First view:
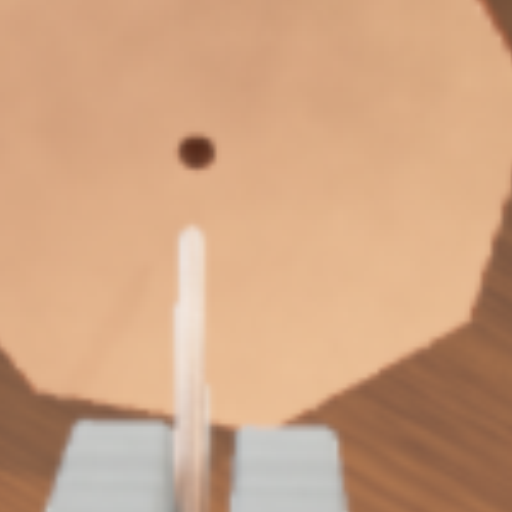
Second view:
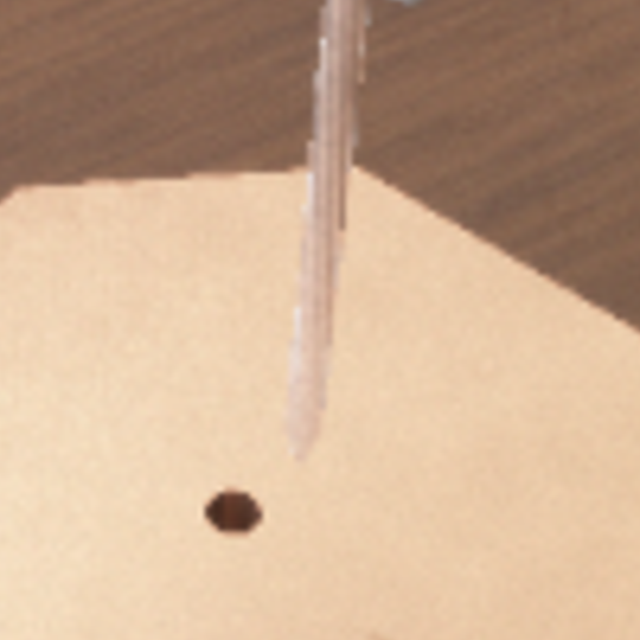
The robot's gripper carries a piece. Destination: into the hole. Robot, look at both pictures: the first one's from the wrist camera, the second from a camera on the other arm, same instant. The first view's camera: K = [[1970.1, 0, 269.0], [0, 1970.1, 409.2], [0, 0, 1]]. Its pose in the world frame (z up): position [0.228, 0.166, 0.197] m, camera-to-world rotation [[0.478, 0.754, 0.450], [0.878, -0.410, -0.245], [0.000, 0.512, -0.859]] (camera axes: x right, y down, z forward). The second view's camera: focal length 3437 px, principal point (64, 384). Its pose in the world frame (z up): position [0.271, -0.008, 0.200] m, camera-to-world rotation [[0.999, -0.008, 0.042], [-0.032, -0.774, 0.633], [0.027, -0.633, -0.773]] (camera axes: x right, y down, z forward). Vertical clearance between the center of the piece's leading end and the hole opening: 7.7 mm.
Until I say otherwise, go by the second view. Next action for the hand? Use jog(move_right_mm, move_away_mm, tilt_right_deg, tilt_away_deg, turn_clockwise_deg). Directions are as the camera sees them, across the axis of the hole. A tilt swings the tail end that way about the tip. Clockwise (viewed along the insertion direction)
jog(-3.8, 1.5, 1, -2, 0)
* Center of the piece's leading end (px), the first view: (192, 226)
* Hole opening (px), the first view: (196, 152)
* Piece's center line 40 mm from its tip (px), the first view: (190, 444)
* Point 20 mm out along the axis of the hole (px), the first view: (189, 245)
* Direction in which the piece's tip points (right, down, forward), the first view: [-0.03, -0.49, 0.87]
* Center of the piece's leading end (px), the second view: (299, 464)
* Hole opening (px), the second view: (233, 512)
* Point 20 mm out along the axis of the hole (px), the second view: (255, 310)
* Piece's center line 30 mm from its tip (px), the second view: (335, 116)
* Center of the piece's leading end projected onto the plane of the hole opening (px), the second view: (290, 538)
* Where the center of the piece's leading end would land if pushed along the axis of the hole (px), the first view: (194, 192)
